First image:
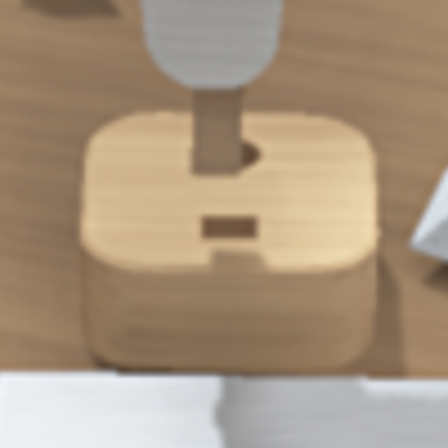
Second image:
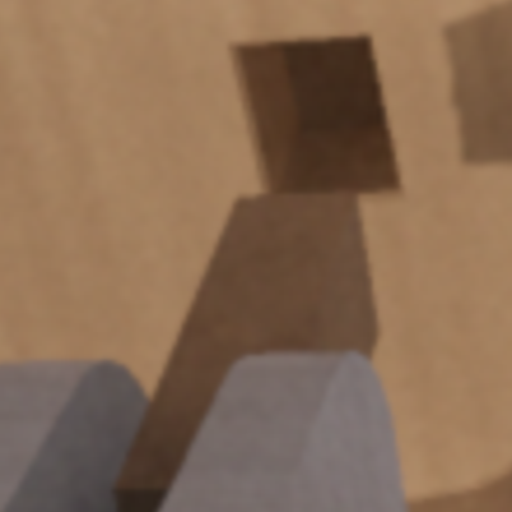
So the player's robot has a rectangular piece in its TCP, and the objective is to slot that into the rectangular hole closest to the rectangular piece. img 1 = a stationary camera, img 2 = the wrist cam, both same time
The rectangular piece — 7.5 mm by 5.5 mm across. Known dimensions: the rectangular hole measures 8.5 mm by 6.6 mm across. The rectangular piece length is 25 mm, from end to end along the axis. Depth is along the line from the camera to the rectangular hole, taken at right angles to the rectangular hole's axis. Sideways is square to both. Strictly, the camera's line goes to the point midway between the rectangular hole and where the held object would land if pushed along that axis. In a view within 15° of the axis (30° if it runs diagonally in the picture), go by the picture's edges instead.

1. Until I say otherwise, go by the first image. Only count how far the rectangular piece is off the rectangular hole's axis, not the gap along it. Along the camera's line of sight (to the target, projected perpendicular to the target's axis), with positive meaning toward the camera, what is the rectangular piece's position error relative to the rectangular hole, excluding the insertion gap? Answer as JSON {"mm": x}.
{"mm": 1.1}

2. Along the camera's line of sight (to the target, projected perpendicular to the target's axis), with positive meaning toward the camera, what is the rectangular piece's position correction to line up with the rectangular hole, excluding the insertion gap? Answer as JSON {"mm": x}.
{"mm": -1.1}

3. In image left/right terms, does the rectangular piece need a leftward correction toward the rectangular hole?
No

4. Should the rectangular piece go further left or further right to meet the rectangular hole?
right

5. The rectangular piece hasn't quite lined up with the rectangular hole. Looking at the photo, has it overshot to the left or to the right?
It has overshot to the left.
